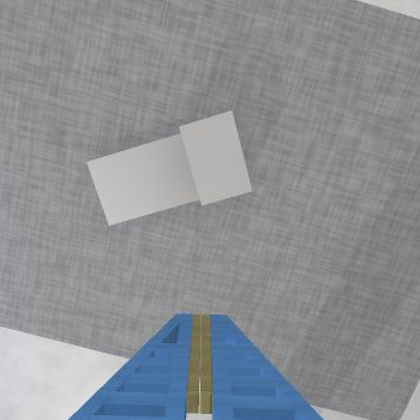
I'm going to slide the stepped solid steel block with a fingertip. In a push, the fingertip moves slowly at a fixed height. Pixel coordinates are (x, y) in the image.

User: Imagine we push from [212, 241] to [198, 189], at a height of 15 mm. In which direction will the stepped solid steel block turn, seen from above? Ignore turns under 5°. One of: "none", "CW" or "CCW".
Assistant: none
